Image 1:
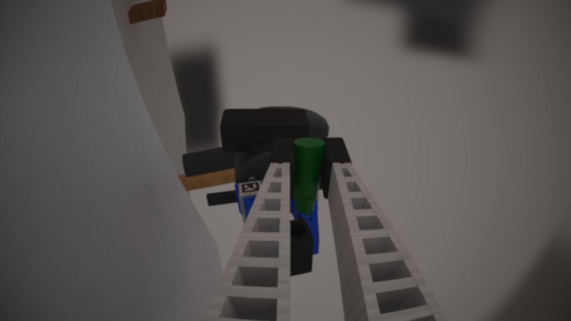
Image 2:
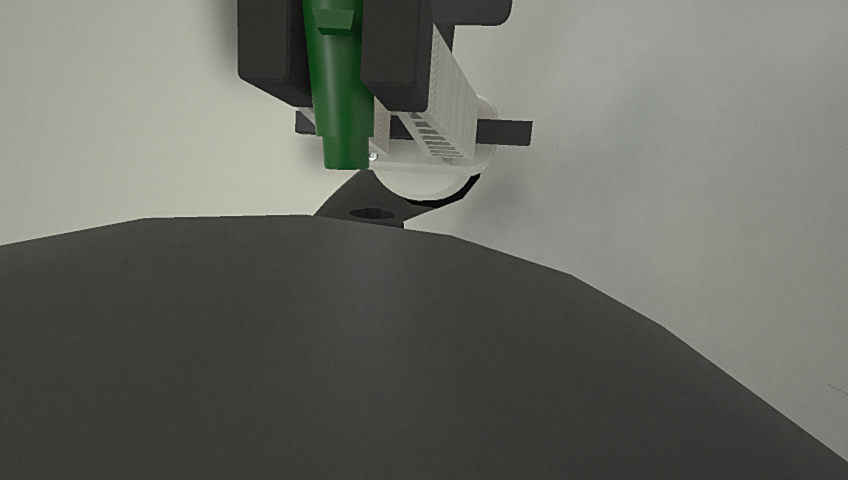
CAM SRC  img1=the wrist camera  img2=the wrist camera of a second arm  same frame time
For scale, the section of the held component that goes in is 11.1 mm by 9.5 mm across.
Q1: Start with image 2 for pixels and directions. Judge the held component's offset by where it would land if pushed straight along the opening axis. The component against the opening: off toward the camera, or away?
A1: toward the camera

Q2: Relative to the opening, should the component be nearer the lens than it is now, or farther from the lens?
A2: Farther

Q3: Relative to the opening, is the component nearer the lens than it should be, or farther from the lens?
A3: Nearer

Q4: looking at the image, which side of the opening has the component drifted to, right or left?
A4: left

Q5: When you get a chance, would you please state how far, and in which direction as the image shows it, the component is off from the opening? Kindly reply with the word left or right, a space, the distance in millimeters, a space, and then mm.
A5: left 5.8 mm

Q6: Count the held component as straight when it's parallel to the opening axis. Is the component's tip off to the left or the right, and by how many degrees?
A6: The right, 4°

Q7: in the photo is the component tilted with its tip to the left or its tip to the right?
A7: right
